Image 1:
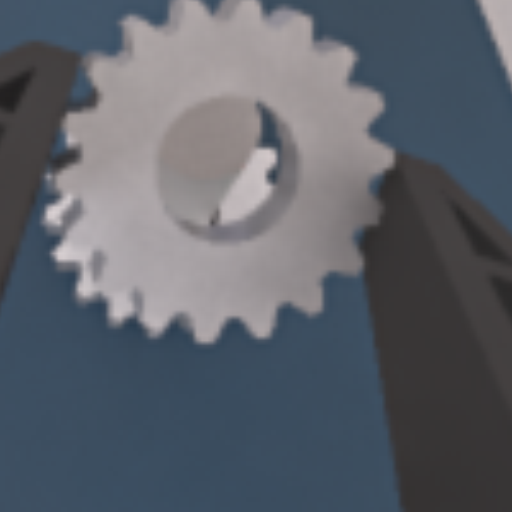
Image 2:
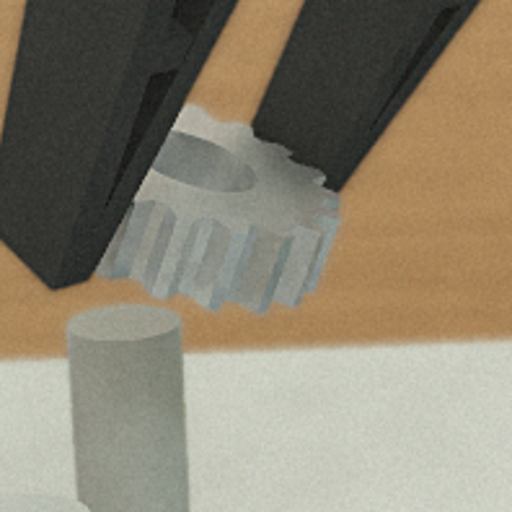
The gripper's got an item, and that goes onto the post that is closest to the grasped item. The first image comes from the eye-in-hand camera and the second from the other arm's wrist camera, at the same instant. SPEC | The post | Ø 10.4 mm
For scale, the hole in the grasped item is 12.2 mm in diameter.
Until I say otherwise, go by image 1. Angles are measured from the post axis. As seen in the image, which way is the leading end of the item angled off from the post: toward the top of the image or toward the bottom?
top
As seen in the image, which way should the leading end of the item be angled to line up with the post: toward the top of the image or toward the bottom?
bottom
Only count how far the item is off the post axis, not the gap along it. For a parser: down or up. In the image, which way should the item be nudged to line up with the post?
up
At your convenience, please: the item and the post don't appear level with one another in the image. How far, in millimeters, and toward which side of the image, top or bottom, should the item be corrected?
Toward the top, 4.8 mm
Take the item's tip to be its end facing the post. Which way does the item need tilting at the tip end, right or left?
Right
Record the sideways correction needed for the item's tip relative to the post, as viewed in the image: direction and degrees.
Right, 3.5°
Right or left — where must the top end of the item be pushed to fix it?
It must be pushed to the left.
